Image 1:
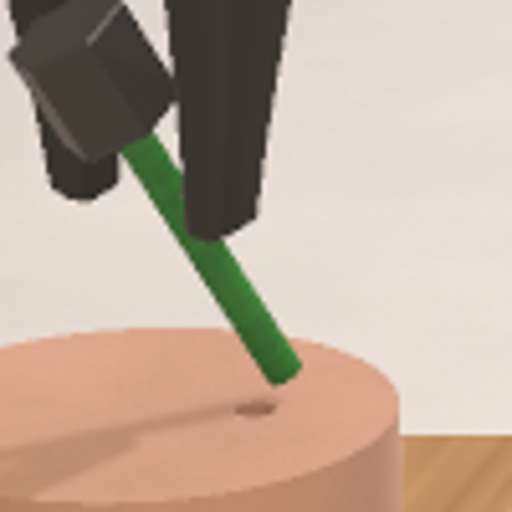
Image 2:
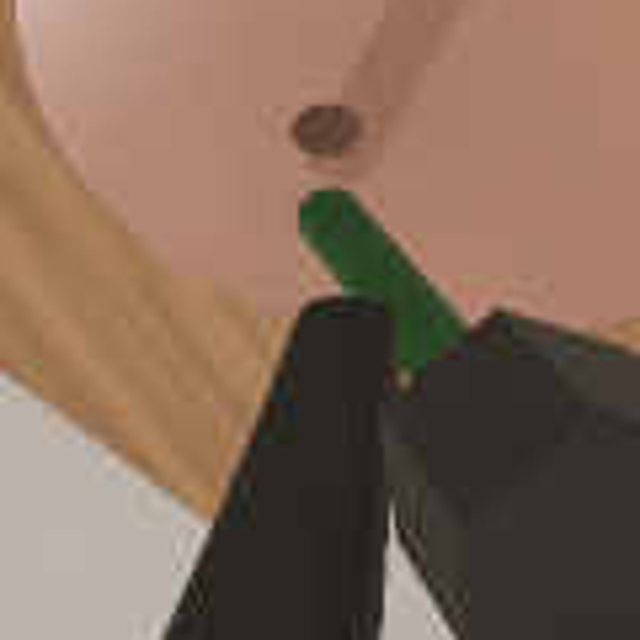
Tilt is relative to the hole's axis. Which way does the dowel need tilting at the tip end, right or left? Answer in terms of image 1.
Left
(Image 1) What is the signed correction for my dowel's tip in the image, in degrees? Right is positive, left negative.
-26.4°
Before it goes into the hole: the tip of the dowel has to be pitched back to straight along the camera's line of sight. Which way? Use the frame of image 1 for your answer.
Toward the lens
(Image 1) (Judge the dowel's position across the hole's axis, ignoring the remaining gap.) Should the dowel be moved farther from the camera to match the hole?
No
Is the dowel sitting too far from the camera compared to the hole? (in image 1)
Yes
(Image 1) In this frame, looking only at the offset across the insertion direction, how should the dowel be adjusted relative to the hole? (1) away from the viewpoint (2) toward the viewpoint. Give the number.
2
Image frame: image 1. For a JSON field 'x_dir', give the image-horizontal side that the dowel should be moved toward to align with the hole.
left
